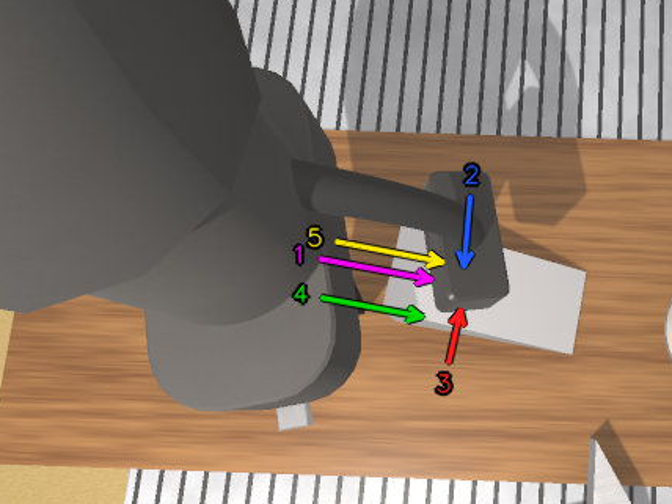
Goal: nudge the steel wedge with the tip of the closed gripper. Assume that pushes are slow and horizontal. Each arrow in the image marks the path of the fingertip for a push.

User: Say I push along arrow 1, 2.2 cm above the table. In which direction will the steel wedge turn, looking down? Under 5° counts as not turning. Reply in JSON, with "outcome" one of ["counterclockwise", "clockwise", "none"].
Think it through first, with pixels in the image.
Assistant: The push goes from (321, 259) to (430, 279).
In the image, it goes mostly right.
The center of mass is at (465, 287).
The push's line passes through the center of mass.
Pushing right, through the center of mass, slides it with almost no turn.
Answer: {"outcome": "none"}
